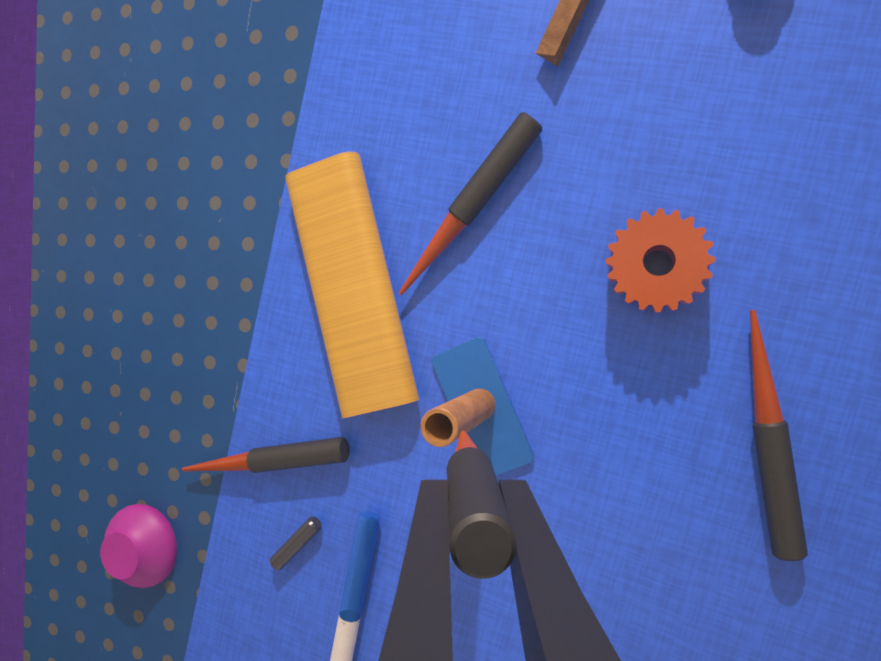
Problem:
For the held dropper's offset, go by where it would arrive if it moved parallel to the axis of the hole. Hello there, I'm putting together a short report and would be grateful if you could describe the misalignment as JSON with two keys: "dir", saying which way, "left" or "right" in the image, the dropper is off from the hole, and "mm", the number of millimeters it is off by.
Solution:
{"dir": "right", "mm": 11.9}

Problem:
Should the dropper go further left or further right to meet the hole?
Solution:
left

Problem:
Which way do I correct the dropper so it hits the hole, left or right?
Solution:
left

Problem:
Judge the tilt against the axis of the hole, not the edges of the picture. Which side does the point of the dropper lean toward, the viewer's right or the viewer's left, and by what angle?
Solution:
The viewer's left, 18°

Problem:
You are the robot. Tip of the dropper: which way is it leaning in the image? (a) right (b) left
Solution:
b
